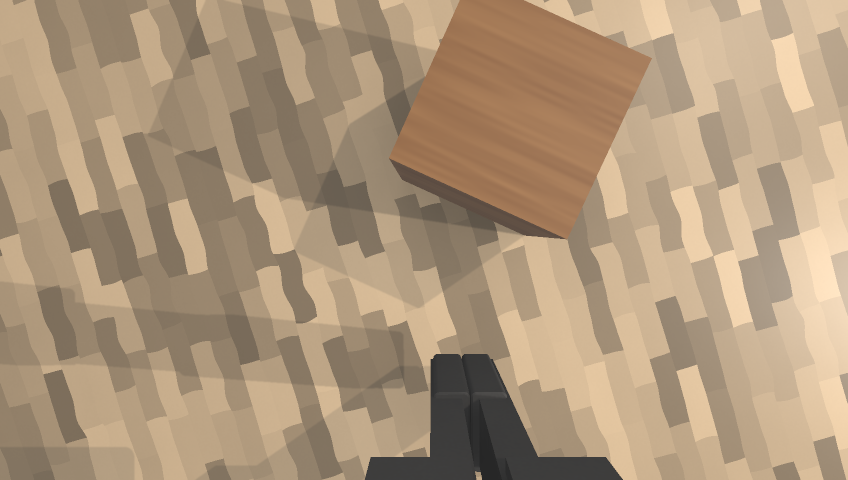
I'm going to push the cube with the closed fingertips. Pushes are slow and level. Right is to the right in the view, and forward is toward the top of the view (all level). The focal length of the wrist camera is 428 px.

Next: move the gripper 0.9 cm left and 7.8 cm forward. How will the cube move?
It slides, and turns clockwise by about 25° (seen from above).

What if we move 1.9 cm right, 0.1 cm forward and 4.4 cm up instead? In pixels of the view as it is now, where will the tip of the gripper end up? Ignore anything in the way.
(550, 448)

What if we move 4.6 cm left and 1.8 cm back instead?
(331, 434)

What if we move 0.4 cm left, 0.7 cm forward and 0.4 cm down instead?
(450, 360)
